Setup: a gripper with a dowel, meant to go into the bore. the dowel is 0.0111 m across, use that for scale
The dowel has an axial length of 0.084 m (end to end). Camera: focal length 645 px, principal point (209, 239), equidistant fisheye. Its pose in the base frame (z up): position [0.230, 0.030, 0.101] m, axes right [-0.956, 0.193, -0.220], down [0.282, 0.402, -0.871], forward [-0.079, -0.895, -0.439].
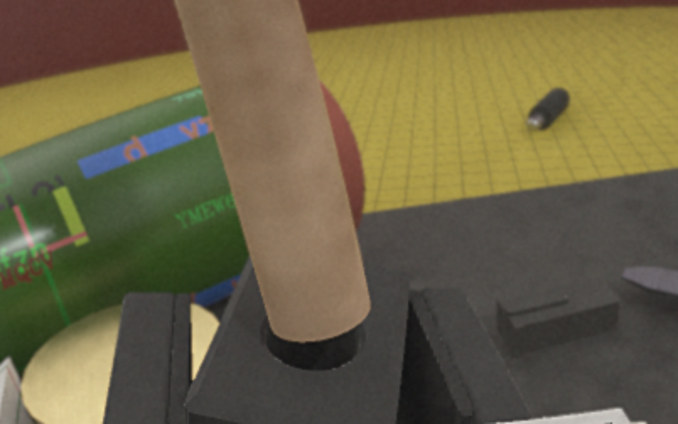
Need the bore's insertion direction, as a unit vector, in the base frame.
[0.16, -0.15, -0.97]

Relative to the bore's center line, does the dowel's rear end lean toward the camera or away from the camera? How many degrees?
Away, 10°

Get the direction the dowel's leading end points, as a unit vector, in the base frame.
[-0.04, 0.12, -0.99]

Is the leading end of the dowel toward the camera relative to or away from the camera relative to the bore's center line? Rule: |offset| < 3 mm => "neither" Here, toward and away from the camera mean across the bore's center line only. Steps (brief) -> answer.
Leading end at (320, 313), bore at (313, 333)
Gap along the axis ≈ 4.7 mm
Pushed straight in, it lands at (317, 345)
Its miss has a component of 12.0 px toward the camera
Scale that way ≈ 5.88 px/mm
Offset = 12.0 / 5.88 = 2.0 mm
Final answer: neither

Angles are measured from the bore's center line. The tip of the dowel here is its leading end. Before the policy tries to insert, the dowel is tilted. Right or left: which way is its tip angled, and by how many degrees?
Right, 17 degrees

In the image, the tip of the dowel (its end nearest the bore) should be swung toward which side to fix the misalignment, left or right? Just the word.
left

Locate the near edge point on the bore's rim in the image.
(309, 367)

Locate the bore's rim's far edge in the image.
(316, 302)

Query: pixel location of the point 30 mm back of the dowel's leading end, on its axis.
(246, 36)

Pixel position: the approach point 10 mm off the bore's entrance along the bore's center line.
(319, 262)

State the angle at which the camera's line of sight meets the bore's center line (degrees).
49°

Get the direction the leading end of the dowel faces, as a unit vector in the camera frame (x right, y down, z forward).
[0.28, 0.90, 0.33]
